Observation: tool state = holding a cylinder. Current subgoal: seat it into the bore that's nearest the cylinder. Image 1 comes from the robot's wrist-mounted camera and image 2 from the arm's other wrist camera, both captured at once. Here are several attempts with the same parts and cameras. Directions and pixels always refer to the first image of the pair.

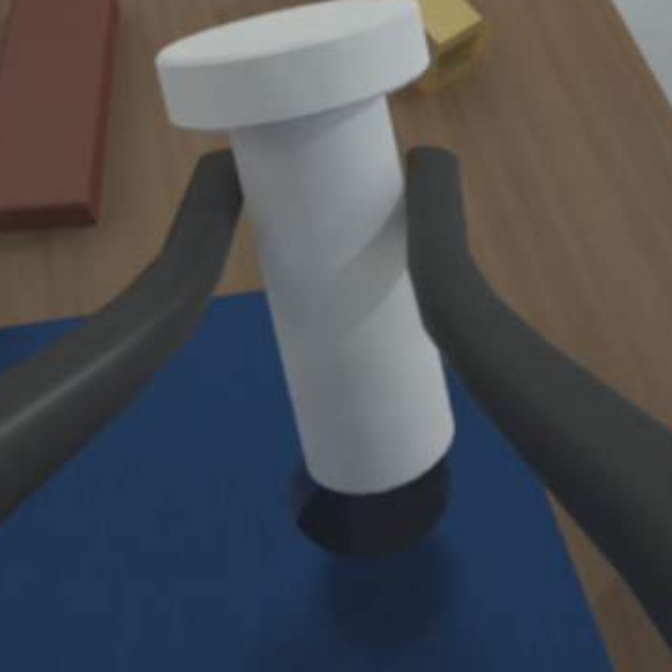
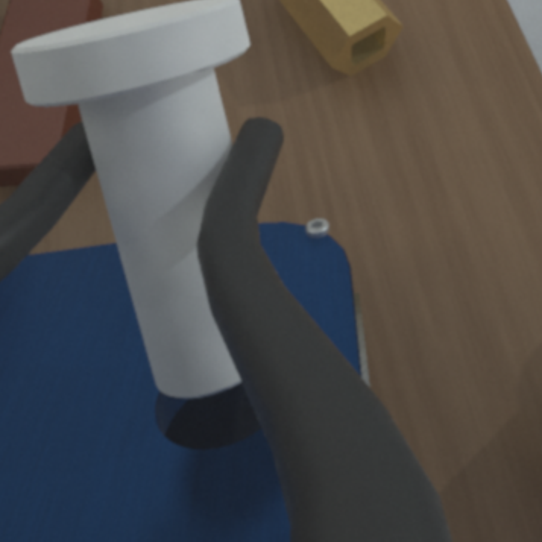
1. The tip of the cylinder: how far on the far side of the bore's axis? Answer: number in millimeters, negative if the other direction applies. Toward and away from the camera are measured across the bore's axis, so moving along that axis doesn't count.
-4.3
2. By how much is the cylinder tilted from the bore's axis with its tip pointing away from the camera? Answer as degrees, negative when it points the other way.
-12
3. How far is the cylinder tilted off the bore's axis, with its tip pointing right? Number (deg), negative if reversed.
8
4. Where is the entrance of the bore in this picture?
(370, 483)

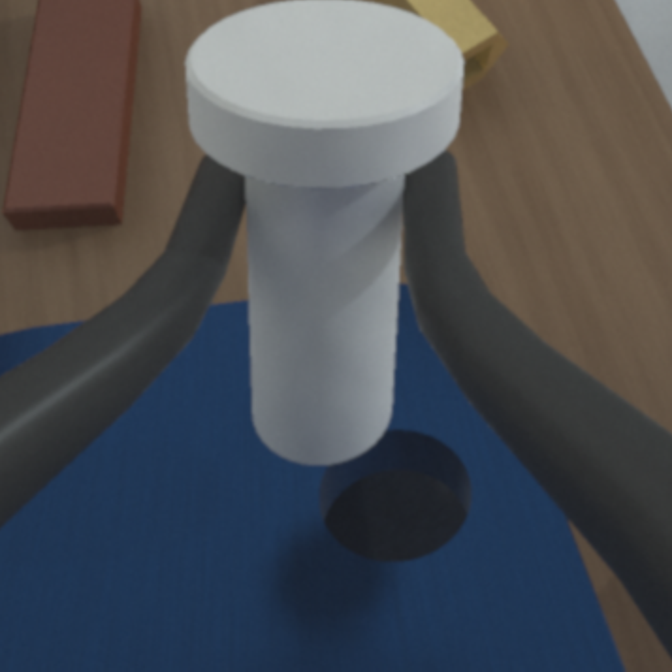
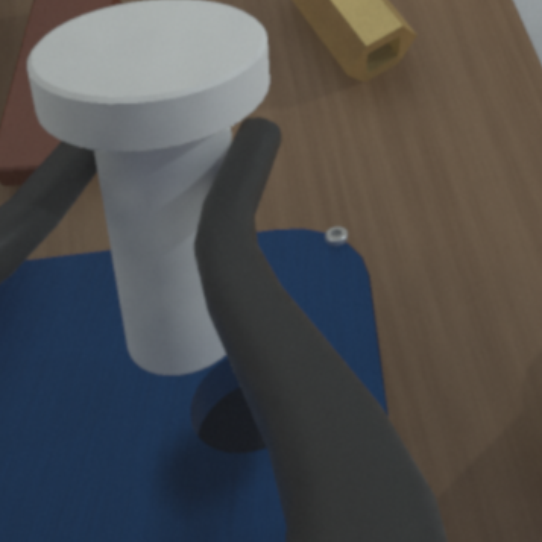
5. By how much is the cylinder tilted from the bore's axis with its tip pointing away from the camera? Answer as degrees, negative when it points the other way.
3
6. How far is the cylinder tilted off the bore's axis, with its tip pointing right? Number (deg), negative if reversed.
-3
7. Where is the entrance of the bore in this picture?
(395, 490)
